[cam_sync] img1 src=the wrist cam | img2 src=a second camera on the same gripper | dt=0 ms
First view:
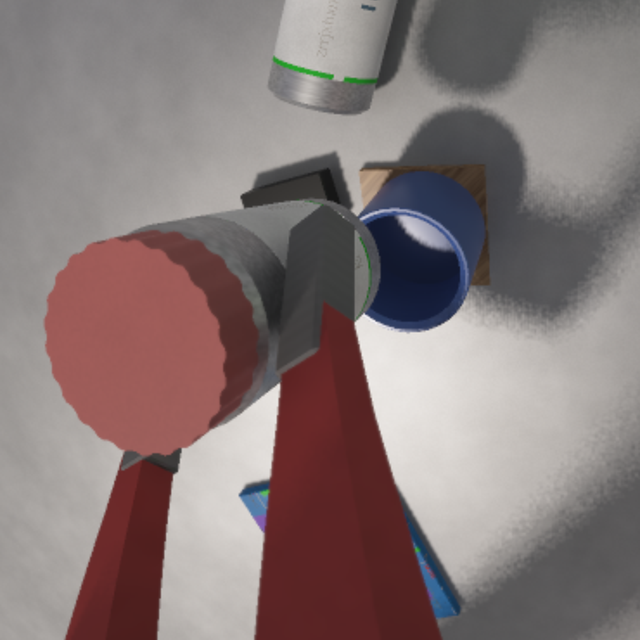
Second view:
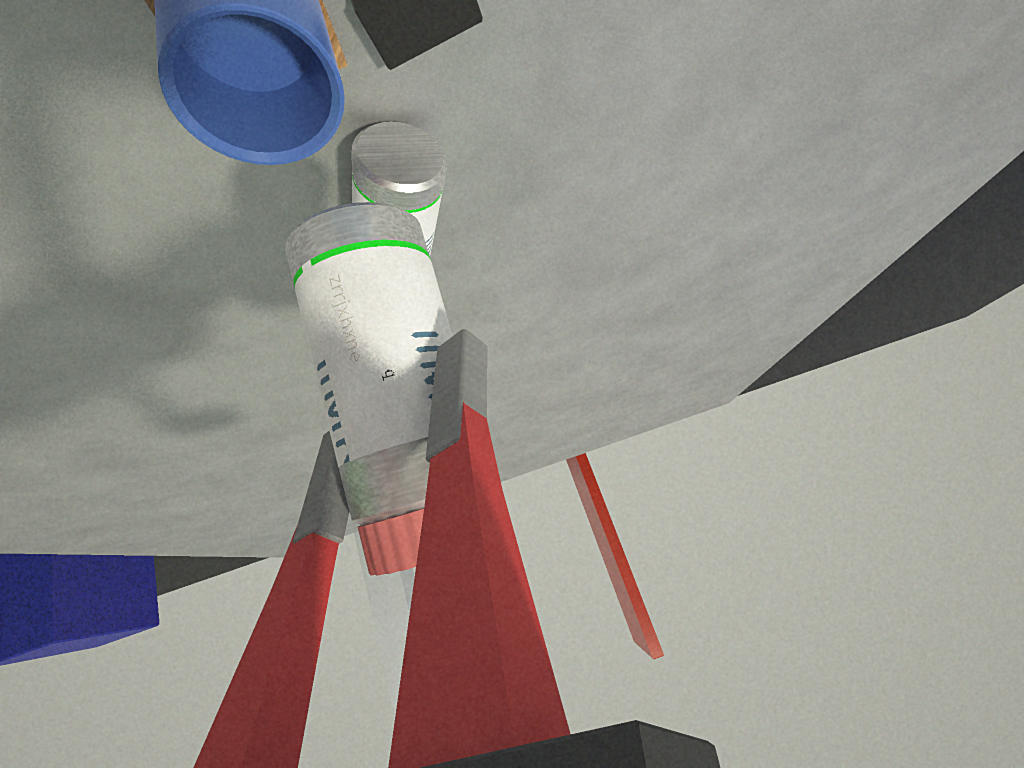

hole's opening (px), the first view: [400, 272]
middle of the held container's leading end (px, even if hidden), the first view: [316, 265]
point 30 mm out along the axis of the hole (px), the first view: [376, 315]
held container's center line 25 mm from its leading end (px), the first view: [282, 281]
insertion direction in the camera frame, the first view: [0.25, -0.43, 0.87]
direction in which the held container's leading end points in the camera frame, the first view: [0.24, -0.16, 0.96]
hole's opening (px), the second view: [258, 96]
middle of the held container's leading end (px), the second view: [354, 235]
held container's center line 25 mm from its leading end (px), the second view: [376, 316]
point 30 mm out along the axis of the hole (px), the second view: [271, 170]
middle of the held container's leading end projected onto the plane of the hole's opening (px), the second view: [331, 143]
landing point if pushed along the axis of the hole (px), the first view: [357, 216]
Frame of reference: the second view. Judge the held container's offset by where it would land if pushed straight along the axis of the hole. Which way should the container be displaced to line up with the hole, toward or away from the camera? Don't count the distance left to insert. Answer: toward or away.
toward
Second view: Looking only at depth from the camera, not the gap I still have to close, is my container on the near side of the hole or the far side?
It's on the far side.
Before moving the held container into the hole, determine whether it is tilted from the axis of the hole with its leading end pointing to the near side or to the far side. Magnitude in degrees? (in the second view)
near side, 16°
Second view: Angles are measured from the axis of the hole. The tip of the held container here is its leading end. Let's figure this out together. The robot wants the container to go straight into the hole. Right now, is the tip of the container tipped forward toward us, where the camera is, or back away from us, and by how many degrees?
Forward toward us, 16 degrees.
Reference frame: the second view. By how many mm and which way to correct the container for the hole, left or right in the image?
17 mm left
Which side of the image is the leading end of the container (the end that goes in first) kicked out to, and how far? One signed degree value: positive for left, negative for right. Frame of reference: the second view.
2°
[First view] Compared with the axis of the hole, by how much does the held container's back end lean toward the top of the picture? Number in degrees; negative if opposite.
16
